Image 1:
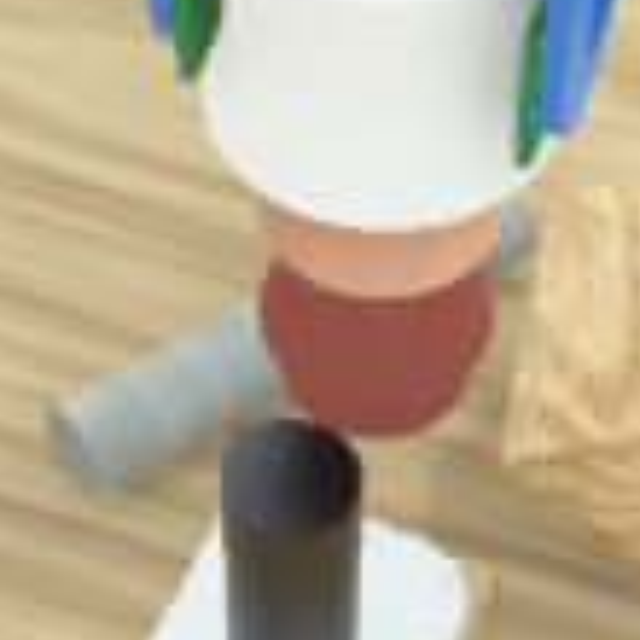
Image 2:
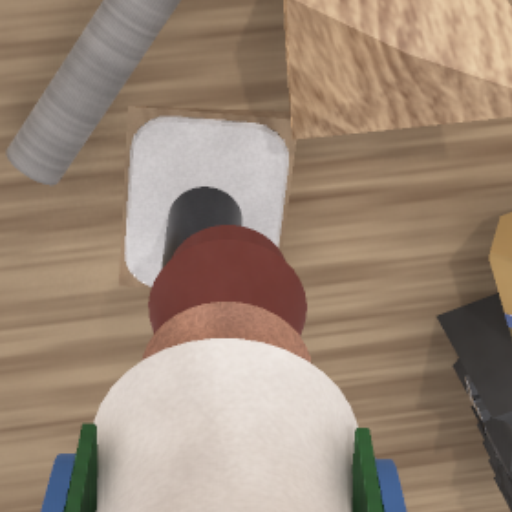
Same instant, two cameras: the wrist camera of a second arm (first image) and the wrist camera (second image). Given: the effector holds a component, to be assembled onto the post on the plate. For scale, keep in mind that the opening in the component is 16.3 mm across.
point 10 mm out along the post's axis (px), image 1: [291, 421]
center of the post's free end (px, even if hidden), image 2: [199, 318]
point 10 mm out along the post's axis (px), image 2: [197, 351]
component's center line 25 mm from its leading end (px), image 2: [226, 368]
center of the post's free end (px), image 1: [291, 477]
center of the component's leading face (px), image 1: [373, 365]
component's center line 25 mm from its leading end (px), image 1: [379, 214]
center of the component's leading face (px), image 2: [228, 278]
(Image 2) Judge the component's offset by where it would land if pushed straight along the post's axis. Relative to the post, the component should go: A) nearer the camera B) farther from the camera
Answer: B
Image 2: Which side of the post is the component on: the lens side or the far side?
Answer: the lens side
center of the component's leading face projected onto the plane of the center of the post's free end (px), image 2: [228, 257]
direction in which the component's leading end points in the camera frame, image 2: [0.01, -0.42, 0.91]
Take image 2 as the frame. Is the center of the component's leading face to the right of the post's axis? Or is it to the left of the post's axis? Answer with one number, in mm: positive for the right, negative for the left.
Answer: 4.6
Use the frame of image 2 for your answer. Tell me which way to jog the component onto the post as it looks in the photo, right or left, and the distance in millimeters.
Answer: Left, 4.6 millimeters
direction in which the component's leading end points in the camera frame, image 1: [0.10, 0.65, 0.75]
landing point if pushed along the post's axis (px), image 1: [372, 402]
